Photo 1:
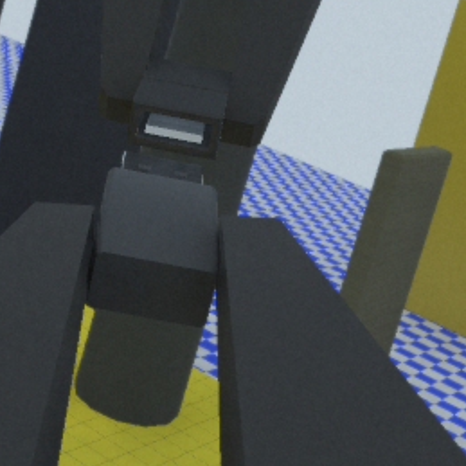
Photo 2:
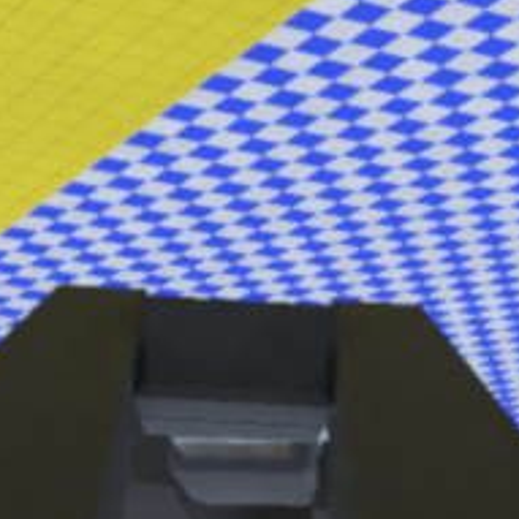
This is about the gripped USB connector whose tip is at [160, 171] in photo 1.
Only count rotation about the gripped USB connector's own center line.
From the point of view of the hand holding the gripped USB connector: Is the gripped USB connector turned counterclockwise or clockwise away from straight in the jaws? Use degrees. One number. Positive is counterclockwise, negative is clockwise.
-7

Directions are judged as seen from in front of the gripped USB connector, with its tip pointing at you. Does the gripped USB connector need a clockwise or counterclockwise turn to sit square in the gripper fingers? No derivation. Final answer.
Clockwise

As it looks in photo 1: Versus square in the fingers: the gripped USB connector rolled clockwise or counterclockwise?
Clockwise

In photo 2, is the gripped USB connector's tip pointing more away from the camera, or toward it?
Toward

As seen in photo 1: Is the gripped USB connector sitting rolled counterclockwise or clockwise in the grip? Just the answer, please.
Clockwise
